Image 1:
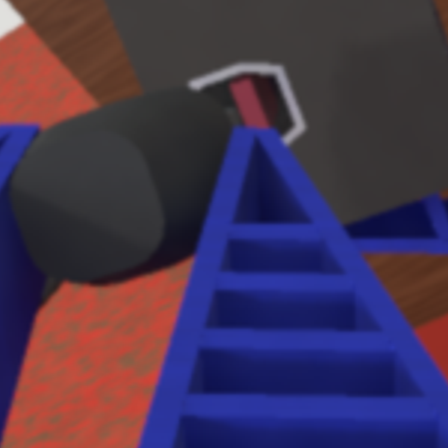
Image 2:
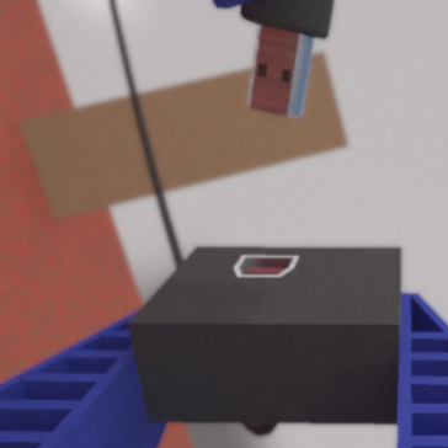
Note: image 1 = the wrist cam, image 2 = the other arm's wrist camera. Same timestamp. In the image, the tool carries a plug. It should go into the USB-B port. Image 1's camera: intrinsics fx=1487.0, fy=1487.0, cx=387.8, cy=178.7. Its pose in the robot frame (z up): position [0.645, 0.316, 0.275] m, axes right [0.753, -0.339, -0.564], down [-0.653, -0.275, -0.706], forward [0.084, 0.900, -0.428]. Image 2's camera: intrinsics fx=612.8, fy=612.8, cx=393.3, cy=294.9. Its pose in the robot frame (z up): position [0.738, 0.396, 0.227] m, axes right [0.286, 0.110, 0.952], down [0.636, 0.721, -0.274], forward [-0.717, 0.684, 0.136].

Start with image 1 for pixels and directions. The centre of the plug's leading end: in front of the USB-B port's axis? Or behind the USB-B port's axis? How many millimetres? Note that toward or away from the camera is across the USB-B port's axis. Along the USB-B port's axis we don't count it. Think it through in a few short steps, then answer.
Image 1: tip at (209, 152), USB-B port at (250, 112)
Image 2: tip at (273, 111), USB-B port at (264, 266)
Let g be the gap along the axis, d the offset away from image 1's camera, and s the offset to the right in image 1
s ≈ -2.5 mm
In image 1 it looks 4.4 mm out along the axis: 0.28 g + 0.96 d + 0.03 s = 4.4
In image 2 it looks 23.7 mm out along the axis: 0.93 g + 0.3 d - 0.22 s = 23.7
Solving: g = 25.8 mm, d = -2.9 mm
Final answer: 2.9 mm in front
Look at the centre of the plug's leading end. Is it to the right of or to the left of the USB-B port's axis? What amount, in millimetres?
2.5 mm left
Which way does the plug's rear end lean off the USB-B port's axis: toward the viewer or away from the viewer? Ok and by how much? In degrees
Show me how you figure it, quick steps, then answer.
Tip at (209, 152)
20 mm back along its center line: (132, 186)
If it were straight, that would be at (180, 230)
The difference has a component of 24.1 px toward the viewer
At about 12.64 px/mm, that's 24.1 / 12.64 = 1.9 mm
Its rear end leans asin(1.9 / 20) = 5° that way, so its tip points away from the viewer
Final answer: 5° toward
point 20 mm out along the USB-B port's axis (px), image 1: (232, 169)
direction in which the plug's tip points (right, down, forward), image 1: [0.17, -0.14, 0.98]
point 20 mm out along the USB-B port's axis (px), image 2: (253, 149)
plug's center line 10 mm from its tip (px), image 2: (283, 43)
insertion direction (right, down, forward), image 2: [0.00, 0.91, 0.42]
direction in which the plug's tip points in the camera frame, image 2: [-0.21, 0.92, 0.32]
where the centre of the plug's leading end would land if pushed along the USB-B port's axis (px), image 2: (286, 265)
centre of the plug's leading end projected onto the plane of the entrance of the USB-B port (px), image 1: (236, 79)
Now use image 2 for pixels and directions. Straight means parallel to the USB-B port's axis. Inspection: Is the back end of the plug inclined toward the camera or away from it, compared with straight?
The back end is inclined 3° away from the camera.
